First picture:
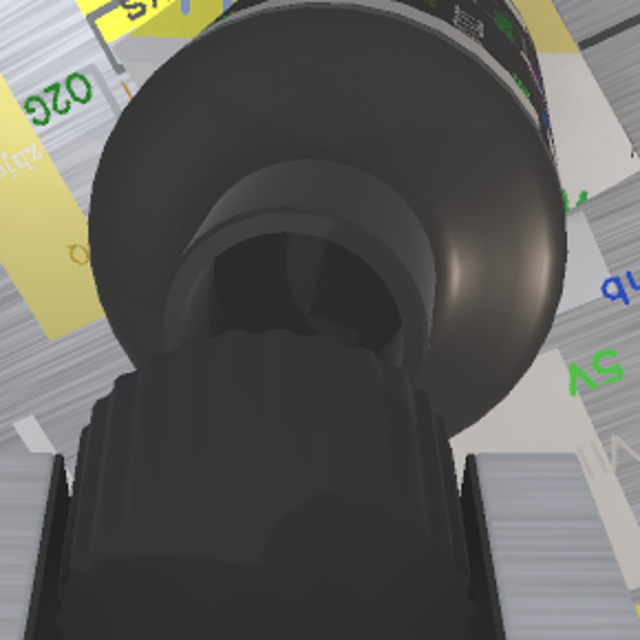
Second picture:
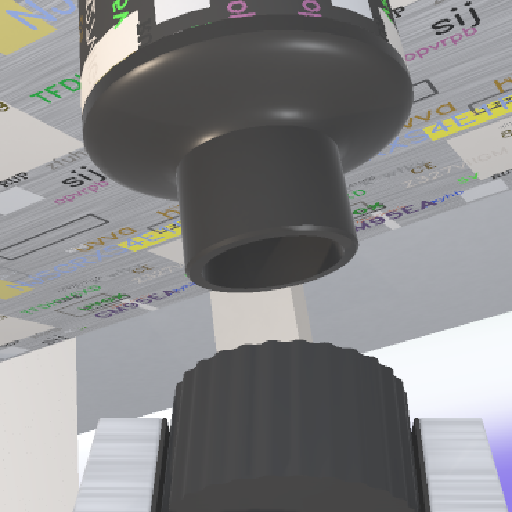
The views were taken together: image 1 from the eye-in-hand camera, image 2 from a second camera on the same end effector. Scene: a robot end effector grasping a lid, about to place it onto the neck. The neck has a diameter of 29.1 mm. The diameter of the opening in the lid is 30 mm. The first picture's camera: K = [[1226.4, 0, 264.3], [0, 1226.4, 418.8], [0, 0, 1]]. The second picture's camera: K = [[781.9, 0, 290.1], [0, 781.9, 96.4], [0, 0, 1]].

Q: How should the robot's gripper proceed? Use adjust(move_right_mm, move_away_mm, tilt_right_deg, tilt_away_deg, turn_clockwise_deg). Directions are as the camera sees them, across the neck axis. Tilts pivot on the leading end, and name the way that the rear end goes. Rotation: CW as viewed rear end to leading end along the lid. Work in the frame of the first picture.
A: adjust(-1.7, -3.0, -13, -14, 0)
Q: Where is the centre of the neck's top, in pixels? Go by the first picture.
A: (291, 339)
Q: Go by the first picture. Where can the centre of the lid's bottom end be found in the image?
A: (265, 470)
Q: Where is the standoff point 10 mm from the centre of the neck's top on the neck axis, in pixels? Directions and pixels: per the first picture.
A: (276, 379)
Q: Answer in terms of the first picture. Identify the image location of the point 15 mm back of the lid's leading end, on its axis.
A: (265, 603)
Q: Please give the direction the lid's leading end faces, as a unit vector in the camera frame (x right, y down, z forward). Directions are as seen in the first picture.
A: [0.00, -0.70, 0.71]
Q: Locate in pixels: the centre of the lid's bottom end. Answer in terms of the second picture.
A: (290, 402)
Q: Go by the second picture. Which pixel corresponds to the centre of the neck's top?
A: (273, 264)
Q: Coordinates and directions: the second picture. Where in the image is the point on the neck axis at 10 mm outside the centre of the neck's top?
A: (283, 323)
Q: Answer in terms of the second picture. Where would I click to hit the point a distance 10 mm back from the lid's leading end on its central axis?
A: (290, 471)
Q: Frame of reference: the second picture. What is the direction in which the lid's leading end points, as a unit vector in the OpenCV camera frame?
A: [0.00, -0.67, 0.75]
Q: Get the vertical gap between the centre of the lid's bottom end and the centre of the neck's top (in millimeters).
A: 22 mm
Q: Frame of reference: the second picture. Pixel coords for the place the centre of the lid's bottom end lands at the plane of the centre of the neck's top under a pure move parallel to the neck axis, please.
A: (268, 257)
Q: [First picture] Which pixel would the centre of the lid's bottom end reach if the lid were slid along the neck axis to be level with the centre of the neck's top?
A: (298, 368)
